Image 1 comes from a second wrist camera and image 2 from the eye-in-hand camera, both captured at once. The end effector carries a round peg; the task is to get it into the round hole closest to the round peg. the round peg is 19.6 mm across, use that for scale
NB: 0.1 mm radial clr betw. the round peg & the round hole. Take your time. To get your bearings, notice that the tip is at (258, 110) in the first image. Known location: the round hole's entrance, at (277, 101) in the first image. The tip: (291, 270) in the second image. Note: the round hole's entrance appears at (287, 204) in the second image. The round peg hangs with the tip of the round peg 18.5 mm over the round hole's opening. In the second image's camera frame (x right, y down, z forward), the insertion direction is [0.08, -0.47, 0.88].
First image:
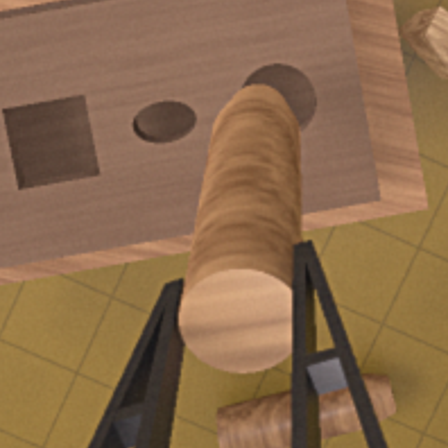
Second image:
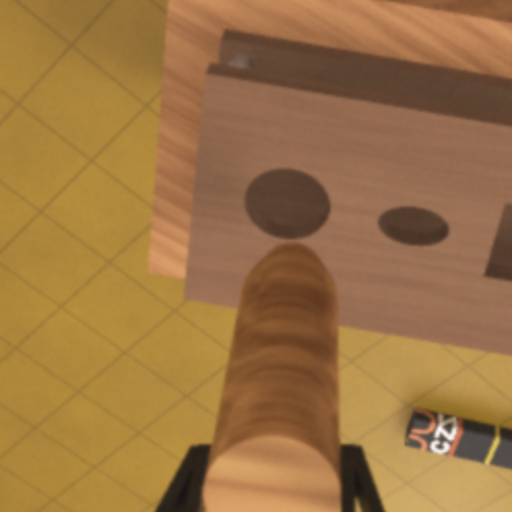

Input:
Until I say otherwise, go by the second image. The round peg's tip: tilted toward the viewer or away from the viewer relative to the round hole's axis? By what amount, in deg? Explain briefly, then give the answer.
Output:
If it were straight, the round peg would be seen about 40° from end-on
It's seen about 27° from end-on
Its tail end leans 40 - 27 = 13° toward the viewer, so its tip points away from the viewer
Answer: 13° away
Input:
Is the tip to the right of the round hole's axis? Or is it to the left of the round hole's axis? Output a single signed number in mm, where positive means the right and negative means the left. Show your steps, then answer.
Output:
Tip at (291, 270), round hole at (287, 204)
Gap along the axis ≈ 18.5 mm
Pushed straight in, it lands at (301, 219)
Its miss has a component of 16.9 px to the right
Scale that way ≈ 4.35 px/mm
Offset = 16.9 / 4.35 = 3.9 mm
Answer: 3.9
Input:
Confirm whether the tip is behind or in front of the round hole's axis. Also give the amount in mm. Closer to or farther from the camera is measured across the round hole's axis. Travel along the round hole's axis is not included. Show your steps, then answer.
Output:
The second image: tip at (291, 270), round hole at (287, 204)
The first image: tip at (258, 110), round hole at (277, 101)
Let g be the gap along the axis, d the offset away from the second image's camera, and s the offset to the right in the second image
s ≈ 3.9 mm
In the second image it looks 13.5 mm out along the axis: 0.59 g + 0.81 d - 0.01 s = 13.5
In the first image it looks 2.1 mm out along the axis: 0.25 g - 0.95 d + 0.18 s = 2.1
Solving: g = 18.3 mm, d = 3.4 mm
Answer: 3.4 mm behind
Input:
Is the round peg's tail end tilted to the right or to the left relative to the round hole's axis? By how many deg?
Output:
2° right
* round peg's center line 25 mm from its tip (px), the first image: (253, 168)
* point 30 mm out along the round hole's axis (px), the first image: (276, 136)
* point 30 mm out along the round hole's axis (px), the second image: (268, 291)
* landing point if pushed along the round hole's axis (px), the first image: (260, 91)
